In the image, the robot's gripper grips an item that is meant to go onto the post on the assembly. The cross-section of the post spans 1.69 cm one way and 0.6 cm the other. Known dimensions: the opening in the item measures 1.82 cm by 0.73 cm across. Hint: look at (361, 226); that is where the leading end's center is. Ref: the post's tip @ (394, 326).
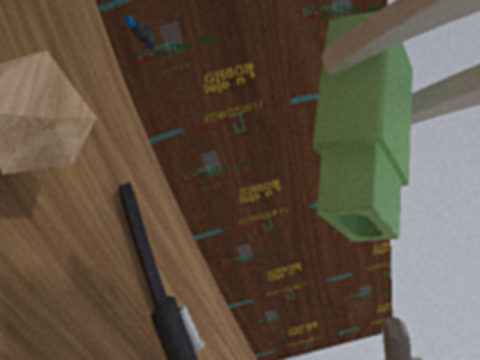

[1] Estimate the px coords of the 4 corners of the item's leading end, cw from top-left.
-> (315, 212), (373, 207), (400, 239), (351, 241)

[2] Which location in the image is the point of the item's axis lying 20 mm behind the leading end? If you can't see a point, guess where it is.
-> (365, 151)

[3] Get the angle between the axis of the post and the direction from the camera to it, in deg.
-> 70

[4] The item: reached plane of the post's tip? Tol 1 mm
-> no

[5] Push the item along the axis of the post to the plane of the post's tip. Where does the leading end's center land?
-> (370, 322)

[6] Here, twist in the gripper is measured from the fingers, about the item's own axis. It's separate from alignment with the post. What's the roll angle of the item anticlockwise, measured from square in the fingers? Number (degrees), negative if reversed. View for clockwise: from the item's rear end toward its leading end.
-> 3

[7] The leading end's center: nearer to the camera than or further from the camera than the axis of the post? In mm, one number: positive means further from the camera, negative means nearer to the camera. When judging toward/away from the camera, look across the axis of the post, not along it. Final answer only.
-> 5

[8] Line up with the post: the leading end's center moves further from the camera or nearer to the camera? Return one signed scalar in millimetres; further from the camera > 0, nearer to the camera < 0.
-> -5

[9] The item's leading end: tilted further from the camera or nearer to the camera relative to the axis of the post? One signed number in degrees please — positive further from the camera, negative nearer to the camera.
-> -26

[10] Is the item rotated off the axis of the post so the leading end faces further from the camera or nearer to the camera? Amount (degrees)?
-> 26° nearer

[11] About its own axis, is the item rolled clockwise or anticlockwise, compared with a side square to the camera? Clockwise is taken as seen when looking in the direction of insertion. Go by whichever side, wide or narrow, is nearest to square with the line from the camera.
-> clockwise

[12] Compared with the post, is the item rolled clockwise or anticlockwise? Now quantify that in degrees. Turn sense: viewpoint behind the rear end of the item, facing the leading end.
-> 19° clockwise
